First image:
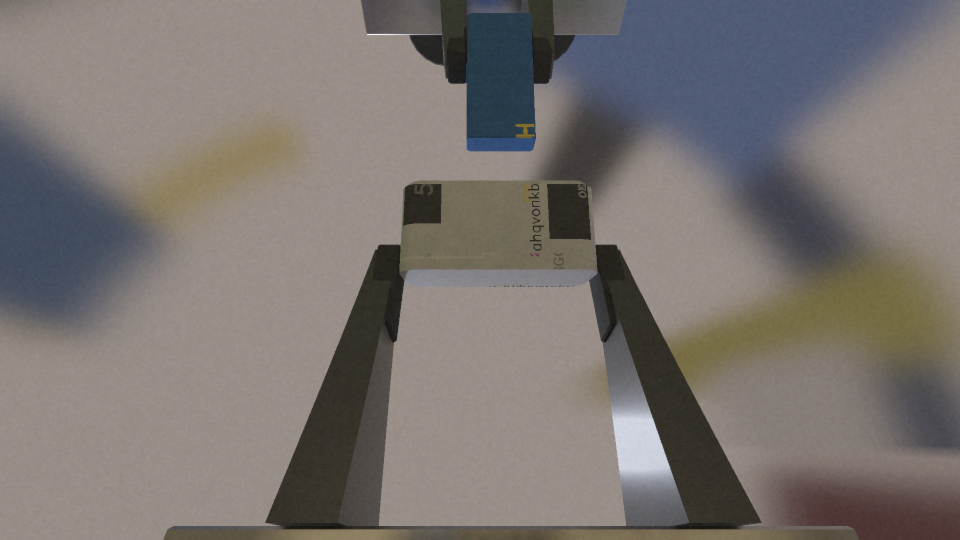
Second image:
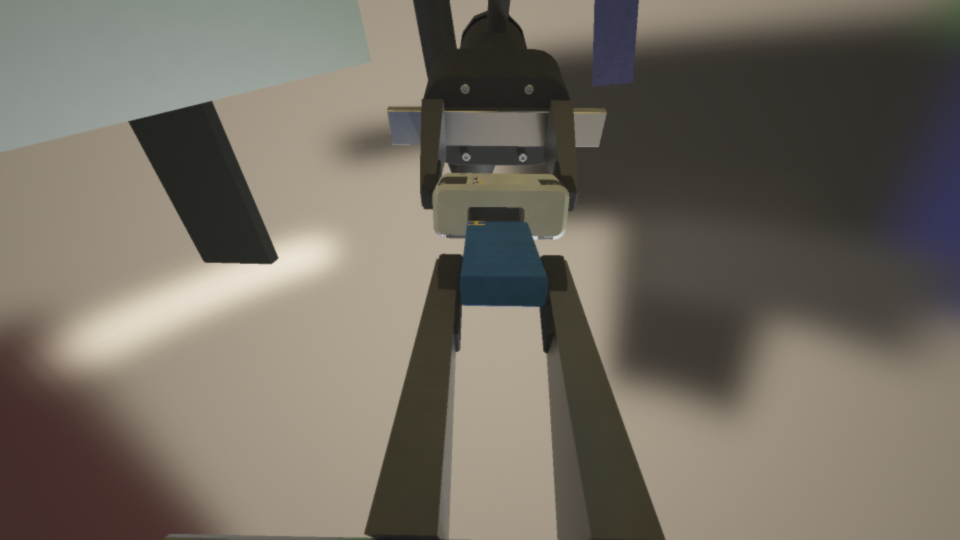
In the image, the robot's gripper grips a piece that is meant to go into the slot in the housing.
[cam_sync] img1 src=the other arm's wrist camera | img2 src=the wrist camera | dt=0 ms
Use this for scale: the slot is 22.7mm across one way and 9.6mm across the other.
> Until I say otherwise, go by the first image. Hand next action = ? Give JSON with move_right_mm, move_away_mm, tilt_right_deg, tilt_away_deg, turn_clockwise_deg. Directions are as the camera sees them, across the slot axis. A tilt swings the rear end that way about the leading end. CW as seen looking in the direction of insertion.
{"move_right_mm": 0.0, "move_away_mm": 0.0, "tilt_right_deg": 0, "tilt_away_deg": 0, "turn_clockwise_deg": 0}
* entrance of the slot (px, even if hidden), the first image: (501, 197)
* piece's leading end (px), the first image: (500, 144)
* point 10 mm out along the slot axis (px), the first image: (500, 167)
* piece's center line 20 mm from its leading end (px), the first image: (499, 90)
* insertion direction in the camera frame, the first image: [0.00, 0.97, -0.24]
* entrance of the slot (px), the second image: (495, 218)
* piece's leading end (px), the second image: (497, 233)
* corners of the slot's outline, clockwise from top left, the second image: (467, 206), (524, 207), (523, 230), (467, 230)
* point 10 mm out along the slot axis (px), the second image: (496, 226)
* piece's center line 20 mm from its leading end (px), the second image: (499, 252)
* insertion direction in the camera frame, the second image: [0.01, -0.39, 0.92]
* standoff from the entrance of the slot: 18.1 mm
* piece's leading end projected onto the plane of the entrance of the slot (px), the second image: (495, 218)
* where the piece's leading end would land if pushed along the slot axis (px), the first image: (501, 197)
